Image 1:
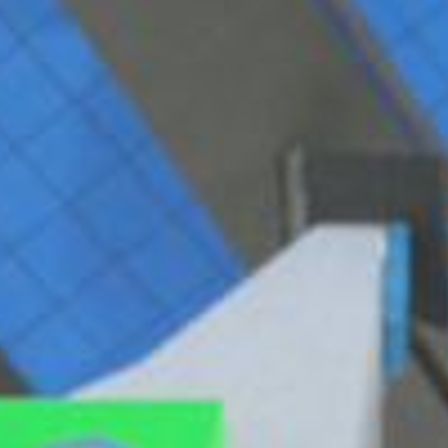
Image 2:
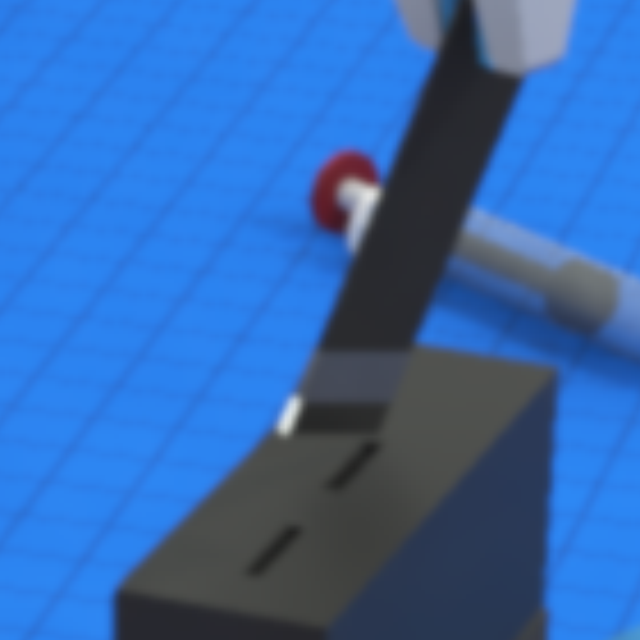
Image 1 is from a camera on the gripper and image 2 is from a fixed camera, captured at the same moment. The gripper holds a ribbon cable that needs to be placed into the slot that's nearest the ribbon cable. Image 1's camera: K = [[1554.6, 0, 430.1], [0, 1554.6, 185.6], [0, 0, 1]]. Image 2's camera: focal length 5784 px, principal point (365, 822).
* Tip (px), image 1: (286, 211)
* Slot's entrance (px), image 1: (320, 202)
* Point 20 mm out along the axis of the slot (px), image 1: (326, 258)
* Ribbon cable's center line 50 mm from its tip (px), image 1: (430, 240)
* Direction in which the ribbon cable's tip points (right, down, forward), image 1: [-0.32, -0.03, 0.95]
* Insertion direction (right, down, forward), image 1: [-0.10, -0.27, 0.96]
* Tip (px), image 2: (329, 431)
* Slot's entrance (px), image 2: (352, 464)
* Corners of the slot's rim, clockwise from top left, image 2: (366, 439), (382, 442), (338, 489), (322, 486)
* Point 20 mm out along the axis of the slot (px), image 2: (360, 287)
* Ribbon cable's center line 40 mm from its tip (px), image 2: (467, 99)
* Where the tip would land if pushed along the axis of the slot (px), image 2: (328, 452)
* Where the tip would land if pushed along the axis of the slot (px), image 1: (285, 204)
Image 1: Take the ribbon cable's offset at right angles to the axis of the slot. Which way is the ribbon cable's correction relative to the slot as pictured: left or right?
Right
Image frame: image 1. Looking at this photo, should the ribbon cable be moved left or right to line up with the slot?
It should be moved right.
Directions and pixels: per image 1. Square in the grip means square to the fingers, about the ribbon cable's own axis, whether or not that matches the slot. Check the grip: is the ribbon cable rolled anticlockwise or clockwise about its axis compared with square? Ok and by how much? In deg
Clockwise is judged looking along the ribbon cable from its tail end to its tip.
Anticlockwise, 3.2 deg
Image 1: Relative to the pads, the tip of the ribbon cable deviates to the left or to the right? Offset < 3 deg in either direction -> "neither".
Left
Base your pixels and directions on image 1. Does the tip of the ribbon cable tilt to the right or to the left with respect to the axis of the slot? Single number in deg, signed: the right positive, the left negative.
-13.5
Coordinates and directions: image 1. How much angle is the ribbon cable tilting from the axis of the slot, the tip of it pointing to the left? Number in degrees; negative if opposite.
13.5
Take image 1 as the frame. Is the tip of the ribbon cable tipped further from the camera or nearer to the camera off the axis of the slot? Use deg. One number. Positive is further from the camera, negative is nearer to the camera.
12.7
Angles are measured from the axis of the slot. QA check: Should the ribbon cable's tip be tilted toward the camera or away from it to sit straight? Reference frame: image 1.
The tip should be tilted 12.7° toward the camera.
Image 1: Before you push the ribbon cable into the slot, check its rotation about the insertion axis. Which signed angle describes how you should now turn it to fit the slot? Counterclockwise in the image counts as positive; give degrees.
+31.1°
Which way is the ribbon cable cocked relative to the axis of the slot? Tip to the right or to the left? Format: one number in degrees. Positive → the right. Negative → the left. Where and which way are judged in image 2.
-18.4
